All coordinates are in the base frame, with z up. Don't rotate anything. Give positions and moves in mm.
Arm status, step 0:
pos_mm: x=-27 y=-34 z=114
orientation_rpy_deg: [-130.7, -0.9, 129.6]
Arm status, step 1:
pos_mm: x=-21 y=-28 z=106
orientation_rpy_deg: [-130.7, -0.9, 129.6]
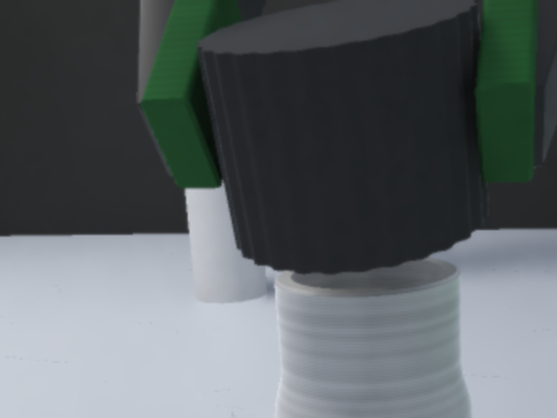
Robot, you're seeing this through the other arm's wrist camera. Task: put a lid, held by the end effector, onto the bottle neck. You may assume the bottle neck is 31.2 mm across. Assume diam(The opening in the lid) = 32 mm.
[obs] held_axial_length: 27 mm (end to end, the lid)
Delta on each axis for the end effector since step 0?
x=6 y=6 z=-8
